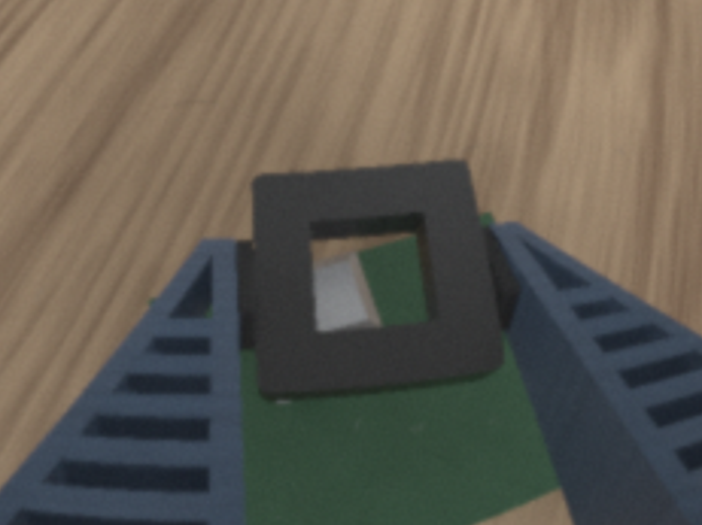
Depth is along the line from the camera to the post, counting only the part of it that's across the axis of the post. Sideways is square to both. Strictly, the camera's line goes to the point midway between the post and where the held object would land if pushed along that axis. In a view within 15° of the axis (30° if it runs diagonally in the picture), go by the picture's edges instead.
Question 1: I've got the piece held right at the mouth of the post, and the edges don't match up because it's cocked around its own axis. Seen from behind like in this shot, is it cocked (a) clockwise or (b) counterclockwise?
a
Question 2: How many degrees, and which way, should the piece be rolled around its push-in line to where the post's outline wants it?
13° counterclockwise.
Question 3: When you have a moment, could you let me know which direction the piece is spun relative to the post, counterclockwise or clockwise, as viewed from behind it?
Clockwise
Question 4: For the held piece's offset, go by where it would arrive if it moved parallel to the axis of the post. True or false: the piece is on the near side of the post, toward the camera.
False
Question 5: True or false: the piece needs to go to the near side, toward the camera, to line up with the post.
True
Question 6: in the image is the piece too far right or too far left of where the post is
too far right
